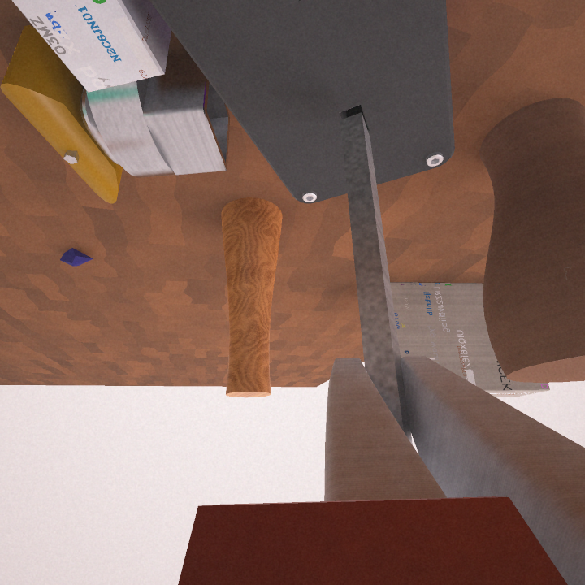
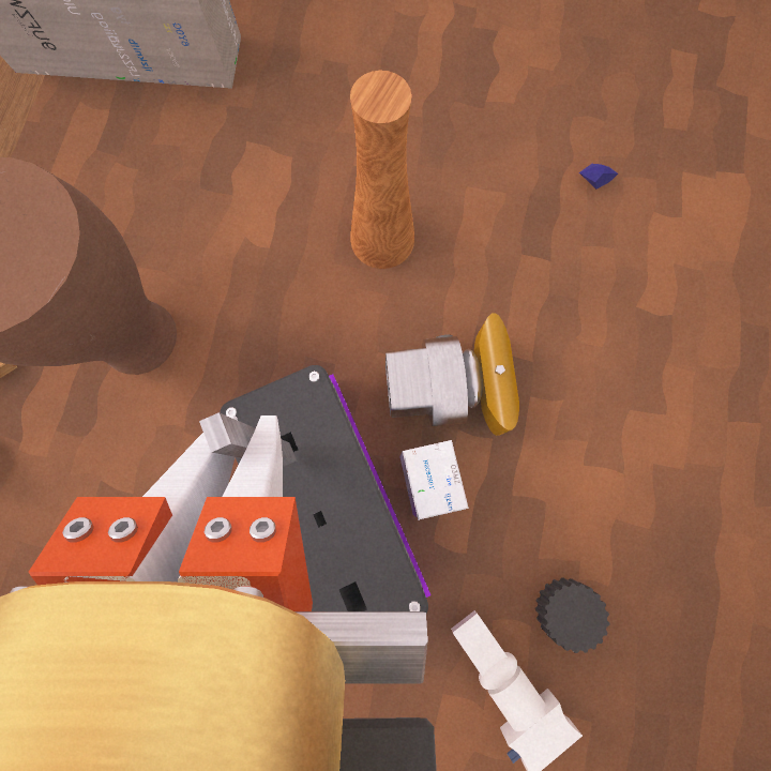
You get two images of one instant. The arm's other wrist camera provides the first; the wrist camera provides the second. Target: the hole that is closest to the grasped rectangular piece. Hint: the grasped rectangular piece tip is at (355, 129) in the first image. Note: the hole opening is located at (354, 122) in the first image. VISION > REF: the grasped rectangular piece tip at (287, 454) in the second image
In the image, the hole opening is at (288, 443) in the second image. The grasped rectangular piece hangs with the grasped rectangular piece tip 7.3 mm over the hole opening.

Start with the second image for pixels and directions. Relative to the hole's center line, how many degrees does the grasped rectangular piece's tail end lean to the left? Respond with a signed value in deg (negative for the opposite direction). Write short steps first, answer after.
Tip at (287, 454)
50 mm back along its center line: (253, 444)
If it were straight, that would be at (253, 444)
The difference has a component of 0.0 px to the right
At about 3.42 px/mm, that's 0.0 / 3.42 = 0.0 mm
Its tail end leans asin(0.0 / 50) = 0° that way
Final answer: 0

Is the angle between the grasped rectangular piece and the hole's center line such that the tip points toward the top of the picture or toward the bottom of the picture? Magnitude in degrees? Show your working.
Tip at (287, 454)
50 mm back along its center line: (253, 444)
If it were straight, that would be at (253, 444)
The difference has a component of 0.0 px toward the bottom of the picture
At about 3.44 px/mm, that's 0.0 / 3.44 = 0.0 mm
Its tail end leans asin(0.0 / 50) = 0° that way
Final answer: 0°

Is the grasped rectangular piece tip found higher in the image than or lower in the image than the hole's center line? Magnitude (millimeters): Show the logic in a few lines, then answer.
Tip at (287, 454), hole at (288, 443)
Gap along the axis ≈ 7.3 mm
Pushed straight in, it lands at (291, 455)
Its miss has a component of 11.8 px toward the bottom of the picture
Scale that way ≈ 2.47 px/mm
Offset = 11.8 / 2.47 = 4.8 mm
Final answer: Lower, 4.8 mm

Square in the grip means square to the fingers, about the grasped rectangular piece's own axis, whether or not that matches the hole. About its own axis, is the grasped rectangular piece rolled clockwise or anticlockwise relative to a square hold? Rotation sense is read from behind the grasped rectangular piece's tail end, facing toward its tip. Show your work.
Across its tip, its midline runs from (283, 445) to (291, 463)
Square in the fingers, that would run from (287, 444) to (287, 464)
So it's rolled about 24° anticlockwise
Final answer: Anticlockwise
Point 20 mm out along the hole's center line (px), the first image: (362, 188)
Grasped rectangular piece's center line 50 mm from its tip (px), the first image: (381, 347)
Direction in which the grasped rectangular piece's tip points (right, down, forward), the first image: [-0.02, -0.92, 0.39]
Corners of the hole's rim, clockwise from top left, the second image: (279, 437), (290, 431), (298, 449), (286, 455)
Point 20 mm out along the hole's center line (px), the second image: (278, 439)
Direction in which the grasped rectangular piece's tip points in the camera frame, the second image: [0.00, 0.20, 0.98]
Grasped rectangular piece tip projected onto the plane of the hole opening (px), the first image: (352, 105)
